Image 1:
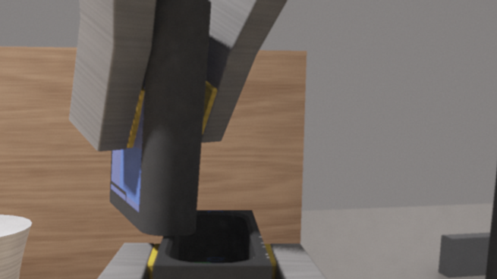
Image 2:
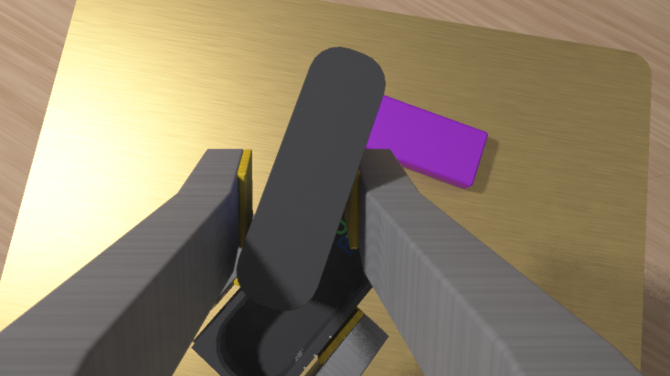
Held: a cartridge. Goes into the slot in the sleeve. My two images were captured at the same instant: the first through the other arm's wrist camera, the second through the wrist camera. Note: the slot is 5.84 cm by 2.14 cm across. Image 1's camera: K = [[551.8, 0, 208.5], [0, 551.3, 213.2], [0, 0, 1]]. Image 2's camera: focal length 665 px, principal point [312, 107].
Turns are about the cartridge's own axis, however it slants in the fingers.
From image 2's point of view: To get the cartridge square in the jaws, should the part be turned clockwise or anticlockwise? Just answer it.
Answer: Anticlockwise
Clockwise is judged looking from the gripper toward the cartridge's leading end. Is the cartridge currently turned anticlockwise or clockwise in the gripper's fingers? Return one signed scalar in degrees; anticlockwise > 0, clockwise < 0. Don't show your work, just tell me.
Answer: -20
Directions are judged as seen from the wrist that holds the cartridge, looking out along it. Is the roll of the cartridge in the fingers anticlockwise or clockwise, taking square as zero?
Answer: Clockwise
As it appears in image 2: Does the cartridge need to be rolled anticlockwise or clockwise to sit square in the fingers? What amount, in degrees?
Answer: 20° anticlockwise
